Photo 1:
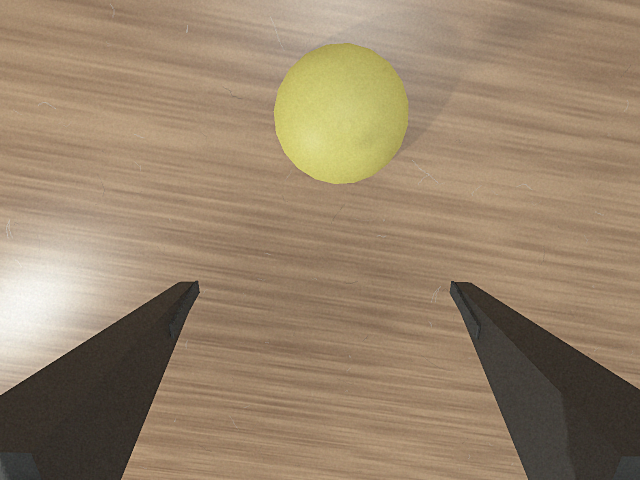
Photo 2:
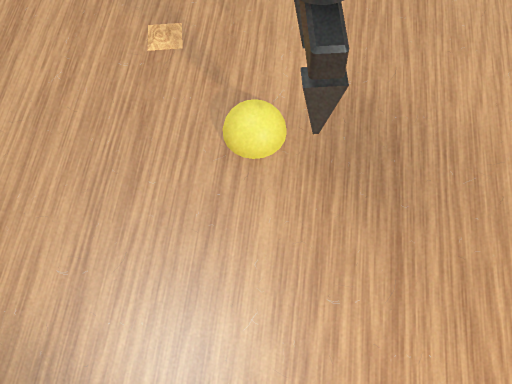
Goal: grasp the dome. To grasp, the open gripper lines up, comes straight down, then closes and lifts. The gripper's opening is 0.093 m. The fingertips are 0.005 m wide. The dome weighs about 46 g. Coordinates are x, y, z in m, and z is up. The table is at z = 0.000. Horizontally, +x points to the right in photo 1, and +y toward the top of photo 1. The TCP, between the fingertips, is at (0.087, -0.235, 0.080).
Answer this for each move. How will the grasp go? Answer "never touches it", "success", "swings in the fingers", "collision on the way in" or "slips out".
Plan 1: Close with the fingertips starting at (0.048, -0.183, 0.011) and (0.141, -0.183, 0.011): success
